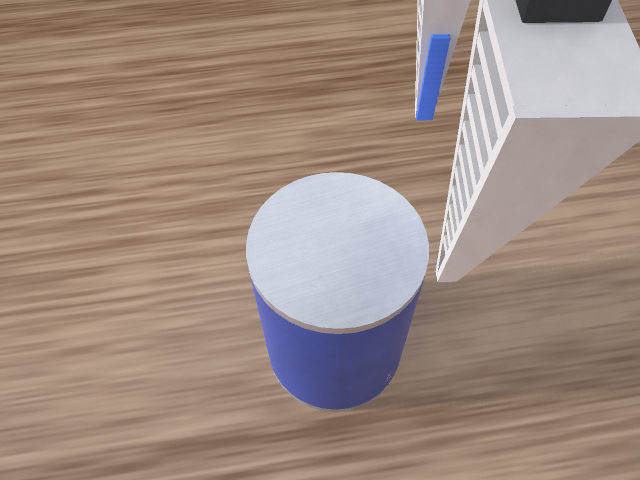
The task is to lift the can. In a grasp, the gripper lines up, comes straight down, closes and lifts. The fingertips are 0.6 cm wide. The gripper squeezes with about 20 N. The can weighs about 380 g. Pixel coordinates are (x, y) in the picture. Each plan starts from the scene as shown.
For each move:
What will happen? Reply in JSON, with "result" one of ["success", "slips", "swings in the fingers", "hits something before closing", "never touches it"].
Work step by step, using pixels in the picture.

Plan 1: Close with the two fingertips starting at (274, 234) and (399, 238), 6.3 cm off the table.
Way in: clear.
The fingers overlap it by 4.7 cm from their tips.
They meet a corner or a slope.
That's too steep for friction to hold.
Answer: {"result": "slips"}

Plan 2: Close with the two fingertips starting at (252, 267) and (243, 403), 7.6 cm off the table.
Way in: a finger hits the can at (250, 226).
Answer: {"result": "hits something before closing"}
